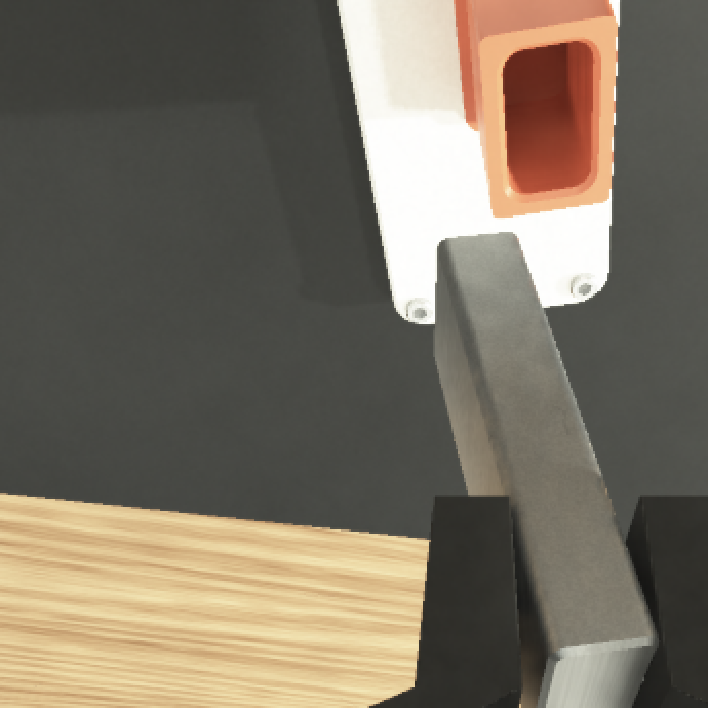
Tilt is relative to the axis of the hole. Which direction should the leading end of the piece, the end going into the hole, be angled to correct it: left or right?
right
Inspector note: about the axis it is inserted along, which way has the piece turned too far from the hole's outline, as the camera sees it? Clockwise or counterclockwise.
clockwise
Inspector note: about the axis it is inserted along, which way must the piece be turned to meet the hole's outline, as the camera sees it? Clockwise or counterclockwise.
counterclockwise
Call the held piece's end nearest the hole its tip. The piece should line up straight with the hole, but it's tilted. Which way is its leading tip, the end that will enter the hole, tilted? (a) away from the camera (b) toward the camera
b
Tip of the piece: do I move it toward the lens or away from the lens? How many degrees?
Away from the lens, 2°
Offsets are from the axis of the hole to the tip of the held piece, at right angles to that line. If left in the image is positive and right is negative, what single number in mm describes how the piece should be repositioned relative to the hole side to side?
-15 mm
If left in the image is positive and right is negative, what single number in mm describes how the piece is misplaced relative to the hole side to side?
+15 mm
